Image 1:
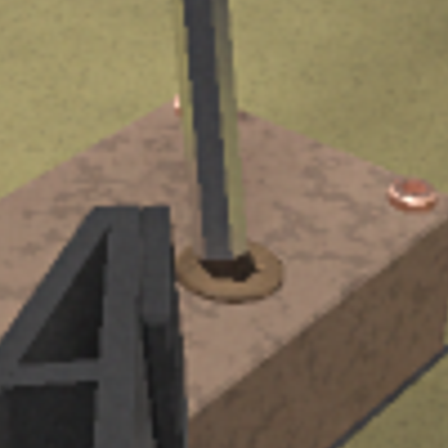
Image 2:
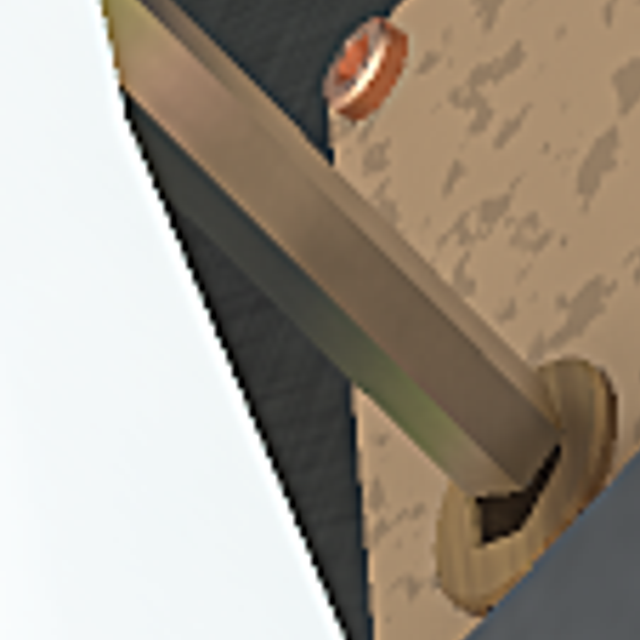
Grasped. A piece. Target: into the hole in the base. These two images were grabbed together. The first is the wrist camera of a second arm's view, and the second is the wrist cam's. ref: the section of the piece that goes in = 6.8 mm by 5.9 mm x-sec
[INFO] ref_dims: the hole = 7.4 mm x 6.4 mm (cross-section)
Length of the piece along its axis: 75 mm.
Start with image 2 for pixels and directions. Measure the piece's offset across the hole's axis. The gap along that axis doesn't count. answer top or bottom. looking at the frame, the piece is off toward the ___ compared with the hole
top

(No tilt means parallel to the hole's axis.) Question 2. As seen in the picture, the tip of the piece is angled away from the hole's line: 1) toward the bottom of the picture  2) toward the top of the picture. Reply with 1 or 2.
1

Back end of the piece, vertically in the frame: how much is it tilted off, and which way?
10°, up

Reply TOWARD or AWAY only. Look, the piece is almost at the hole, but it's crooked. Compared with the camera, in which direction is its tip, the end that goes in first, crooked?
AWAY

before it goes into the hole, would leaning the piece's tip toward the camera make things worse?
no

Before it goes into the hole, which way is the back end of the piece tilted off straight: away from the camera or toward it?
The back end is tilted 14° toward the camera.
